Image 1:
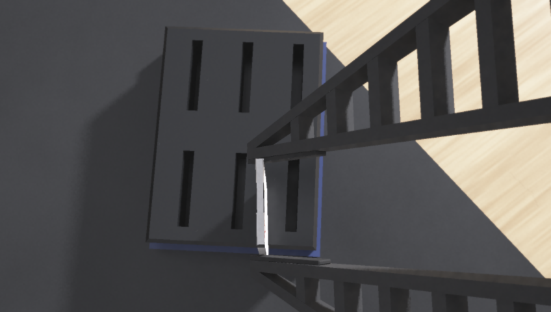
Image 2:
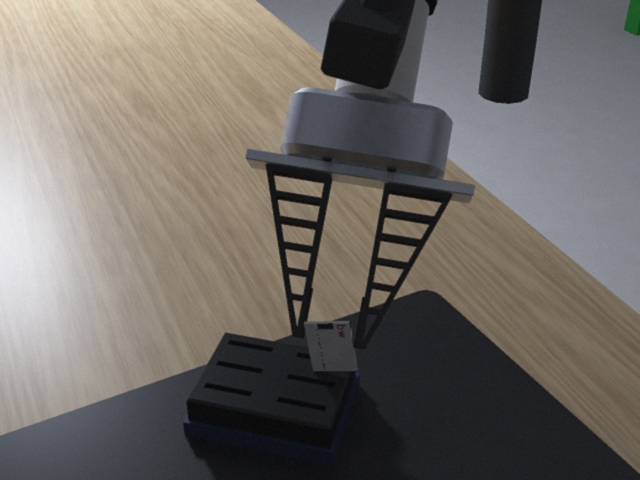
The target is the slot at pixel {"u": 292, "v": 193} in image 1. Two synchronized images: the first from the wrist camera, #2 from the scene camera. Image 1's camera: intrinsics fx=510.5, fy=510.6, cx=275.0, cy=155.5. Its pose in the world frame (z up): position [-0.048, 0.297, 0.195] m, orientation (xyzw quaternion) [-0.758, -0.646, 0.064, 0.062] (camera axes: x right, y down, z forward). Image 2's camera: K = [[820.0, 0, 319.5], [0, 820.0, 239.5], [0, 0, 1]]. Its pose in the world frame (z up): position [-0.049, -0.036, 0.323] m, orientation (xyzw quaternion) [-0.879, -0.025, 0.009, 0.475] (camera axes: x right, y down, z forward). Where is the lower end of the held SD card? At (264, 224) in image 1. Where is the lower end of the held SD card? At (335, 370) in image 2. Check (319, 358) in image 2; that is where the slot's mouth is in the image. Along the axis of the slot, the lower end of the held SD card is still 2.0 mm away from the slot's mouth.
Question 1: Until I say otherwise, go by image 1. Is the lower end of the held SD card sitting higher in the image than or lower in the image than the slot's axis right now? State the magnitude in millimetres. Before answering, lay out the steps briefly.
Lower end at (264, 224), slot at (292, 193)
Gap along the axis ≈ 2.0 mm
Pushed straight in, it lands at (264, 225)
Its miss has a component of 32.0 px toward the bottom of the picture
Scale that way ≈ 3.02 px/mm
Offset = 32.0 / 3.02 = 10.6 mm
Answer: 10.6 mm lower

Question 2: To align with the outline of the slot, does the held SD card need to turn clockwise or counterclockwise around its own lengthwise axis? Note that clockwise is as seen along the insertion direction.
Clockwise

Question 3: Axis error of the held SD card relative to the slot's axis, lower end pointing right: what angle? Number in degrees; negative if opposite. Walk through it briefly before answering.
Lower end at (264, 224)
30 mm back along its center line: (260, 202)
If it were straight, that would be at (260, 219)
The difference has a component of 0.3 px right
At about 3.7 px/mm, that's 0.3 / 3.7 = 0.1 mm
Its top leans asin(0.1 / 30) = 0° that way
Answer: 0

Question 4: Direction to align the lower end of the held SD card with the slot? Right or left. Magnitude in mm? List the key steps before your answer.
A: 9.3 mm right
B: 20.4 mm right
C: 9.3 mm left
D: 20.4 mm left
Lower end at (264, 224), slot at (292, 193)
Gap along the axis ≈ 2.0 mm
Pushed straight in, it lands at (264, 225)
Its miss has a component of 28.1 px left
Scale that way ≈ 3.01 px/mm
Offset = 28.1 / 3.01 = 9.3 mm
Answer: A

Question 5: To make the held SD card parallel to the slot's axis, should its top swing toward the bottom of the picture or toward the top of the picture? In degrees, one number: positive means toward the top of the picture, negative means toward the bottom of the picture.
-9

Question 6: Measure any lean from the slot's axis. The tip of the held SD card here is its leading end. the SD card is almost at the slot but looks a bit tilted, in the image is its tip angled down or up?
its tip is angled down.
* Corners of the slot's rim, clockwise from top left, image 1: (288, 154), (299, 155), (296, 232), (285, 231)
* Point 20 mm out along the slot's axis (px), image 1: (293, 185)
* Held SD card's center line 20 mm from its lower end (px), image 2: (330, 340)
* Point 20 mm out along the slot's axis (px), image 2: (319, 330)
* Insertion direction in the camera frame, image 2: [-0.01, 0.84, 0.55]
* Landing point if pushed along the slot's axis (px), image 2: (335, 372)

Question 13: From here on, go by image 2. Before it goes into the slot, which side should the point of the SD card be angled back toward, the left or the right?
It should be angled back toward the left.

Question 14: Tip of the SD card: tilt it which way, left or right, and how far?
9° to the left
